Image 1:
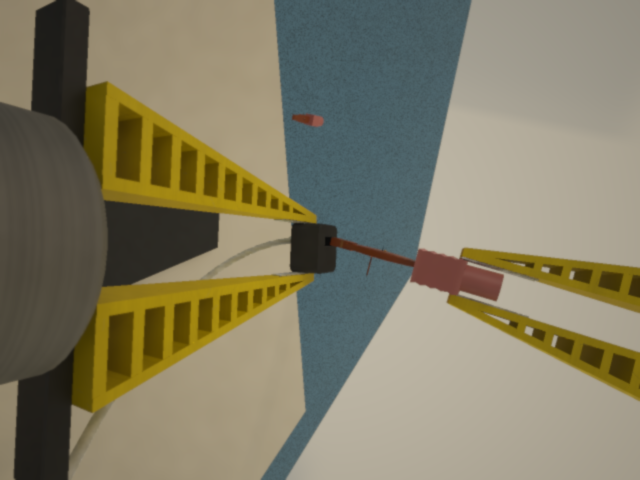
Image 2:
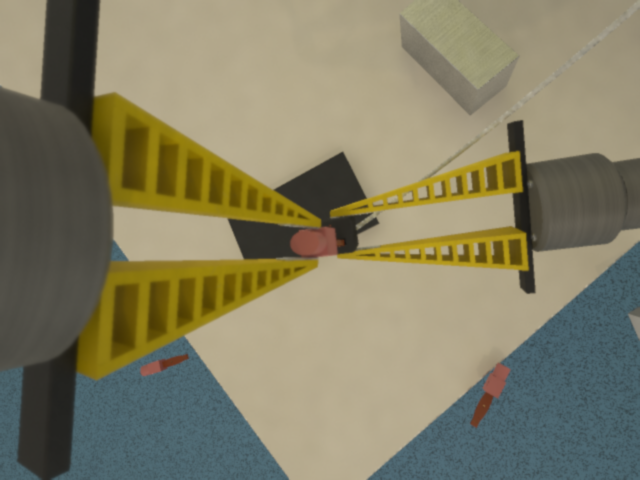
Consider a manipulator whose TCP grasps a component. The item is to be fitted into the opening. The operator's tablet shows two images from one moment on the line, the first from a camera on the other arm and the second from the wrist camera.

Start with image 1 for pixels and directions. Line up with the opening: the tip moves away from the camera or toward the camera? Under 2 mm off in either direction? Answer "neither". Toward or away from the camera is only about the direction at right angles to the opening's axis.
neither

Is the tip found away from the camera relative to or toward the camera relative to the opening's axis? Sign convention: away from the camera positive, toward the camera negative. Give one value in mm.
0.0

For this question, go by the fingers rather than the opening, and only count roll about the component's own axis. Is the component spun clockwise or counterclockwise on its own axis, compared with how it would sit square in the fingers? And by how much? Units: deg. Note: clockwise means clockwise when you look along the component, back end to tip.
counterclockwise, 10°

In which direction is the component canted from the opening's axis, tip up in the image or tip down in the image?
up

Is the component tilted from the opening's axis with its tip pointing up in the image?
yes

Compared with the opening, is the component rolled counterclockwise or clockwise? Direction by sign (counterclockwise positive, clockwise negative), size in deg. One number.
0
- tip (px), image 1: (333, 241)
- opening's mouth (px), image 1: (328, 241)
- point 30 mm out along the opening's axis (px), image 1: (386, 243)
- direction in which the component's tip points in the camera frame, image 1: [-0.88, -0.25, 0.41]
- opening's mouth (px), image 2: (339, 242)
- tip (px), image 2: (338, 243)
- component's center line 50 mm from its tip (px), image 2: (319, 243)
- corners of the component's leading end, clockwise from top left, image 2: (333, 241), (344, 240), (344, 245), (333, 247)
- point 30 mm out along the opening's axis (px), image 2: (330, 252)
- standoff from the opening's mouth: 2.9 mm
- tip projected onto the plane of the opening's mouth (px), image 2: (339, 242)
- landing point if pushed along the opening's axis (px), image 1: (328, 241)
